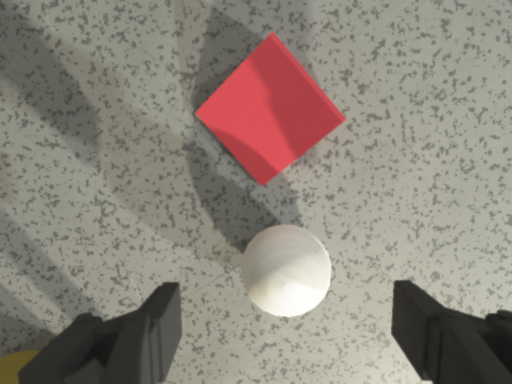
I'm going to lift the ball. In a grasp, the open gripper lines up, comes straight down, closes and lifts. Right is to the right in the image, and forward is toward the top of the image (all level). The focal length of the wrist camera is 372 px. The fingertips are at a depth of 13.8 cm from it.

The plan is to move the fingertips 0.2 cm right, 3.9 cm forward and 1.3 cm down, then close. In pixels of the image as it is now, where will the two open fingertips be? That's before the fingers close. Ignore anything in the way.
(191, 200) and (391, 198)

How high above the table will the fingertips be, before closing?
2.6 cm

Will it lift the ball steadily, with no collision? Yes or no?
No
